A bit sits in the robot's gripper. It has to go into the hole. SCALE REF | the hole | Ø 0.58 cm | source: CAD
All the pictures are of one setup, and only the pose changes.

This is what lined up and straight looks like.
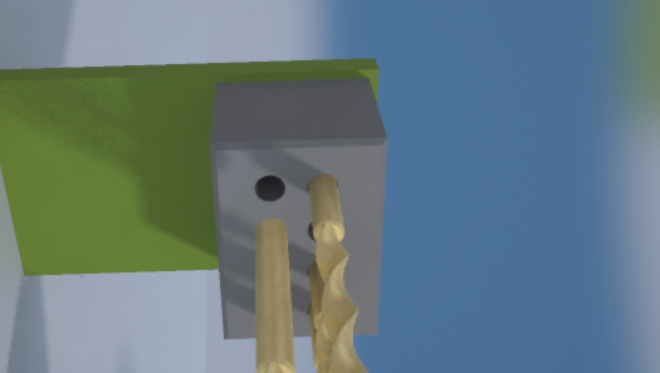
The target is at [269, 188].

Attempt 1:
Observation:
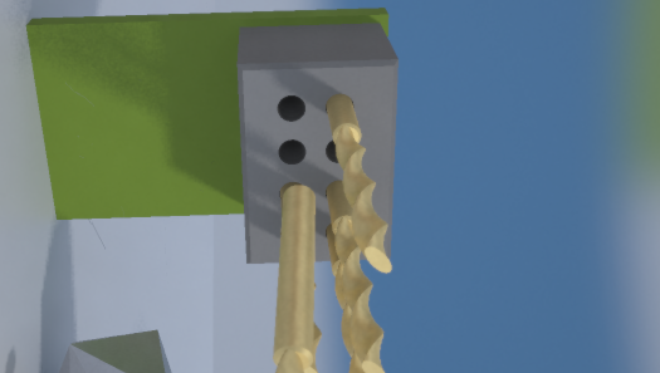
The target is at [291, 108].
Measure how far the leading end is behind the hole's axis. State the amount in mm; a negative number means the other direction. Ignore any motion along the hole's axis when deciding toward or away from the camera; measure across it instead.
+2.2

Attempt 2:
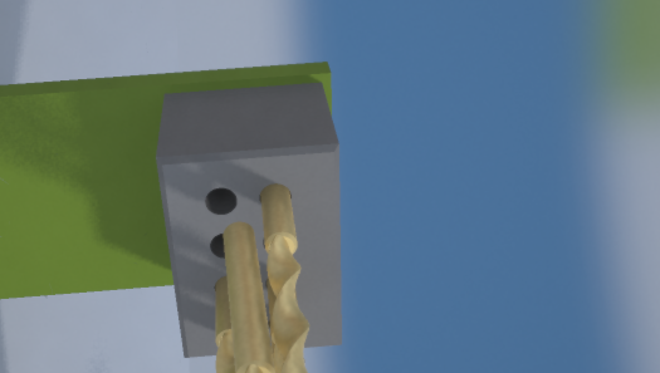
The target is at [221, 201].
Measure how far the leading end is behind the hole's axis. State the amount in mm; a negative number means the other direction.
+1.1

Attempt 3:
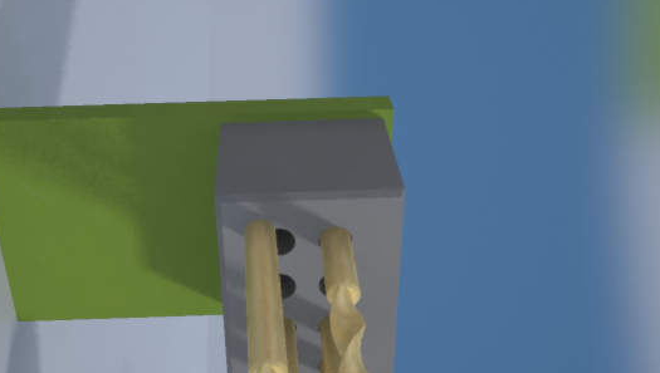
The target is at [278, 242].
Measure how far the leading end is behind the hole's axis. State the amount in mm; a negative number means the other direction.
-2.7

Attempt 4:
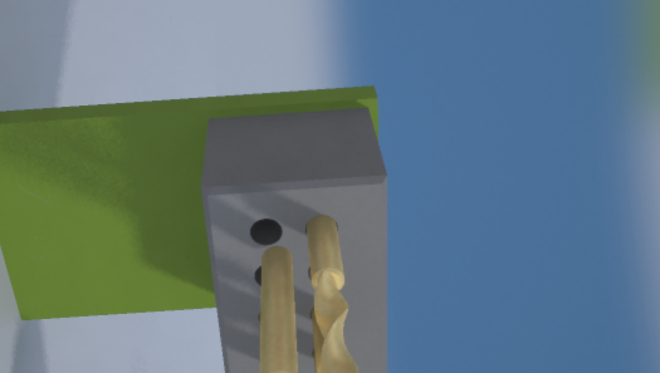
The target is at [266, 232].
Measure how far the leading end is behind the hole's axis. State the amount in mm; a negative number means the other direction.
+2.9

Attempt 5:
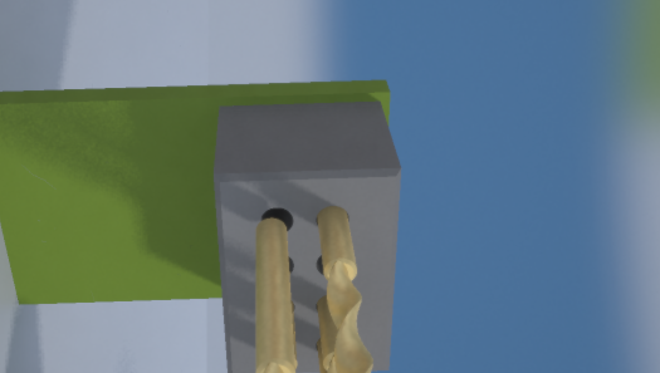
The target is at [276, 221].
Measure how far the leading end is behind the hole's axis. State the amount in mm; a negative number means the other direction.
-0.8

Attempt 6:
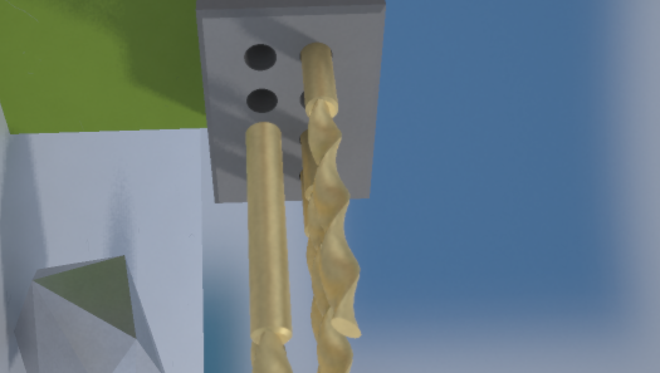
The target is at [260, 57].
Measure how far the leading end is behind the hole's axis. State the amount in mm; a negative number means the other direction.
-2.5
